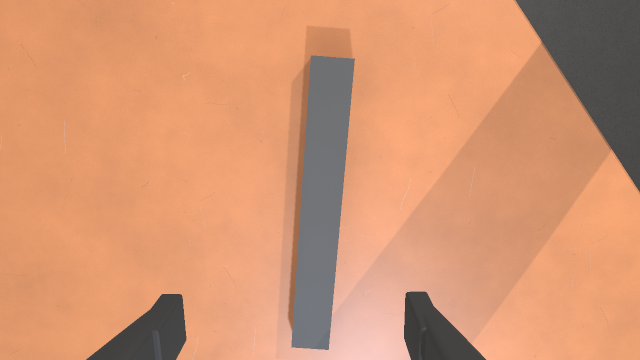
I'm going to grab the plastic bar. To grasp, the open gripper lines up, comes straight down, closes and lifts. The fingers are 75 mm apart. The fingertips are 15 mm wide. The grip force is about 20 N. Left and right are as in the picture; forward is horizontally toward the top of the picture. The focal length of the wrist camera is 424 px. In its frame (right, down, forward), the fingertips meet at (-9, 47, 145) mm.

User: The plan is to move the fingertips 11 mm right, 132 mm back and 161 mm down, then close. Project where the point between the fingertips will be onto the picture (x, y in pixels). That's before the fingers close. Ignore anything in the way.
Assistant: (323, 357)

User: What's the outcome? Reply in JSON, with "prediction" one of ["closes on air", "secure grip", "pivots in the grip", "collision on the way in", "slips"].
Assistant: {"prediction": "closes on air"}
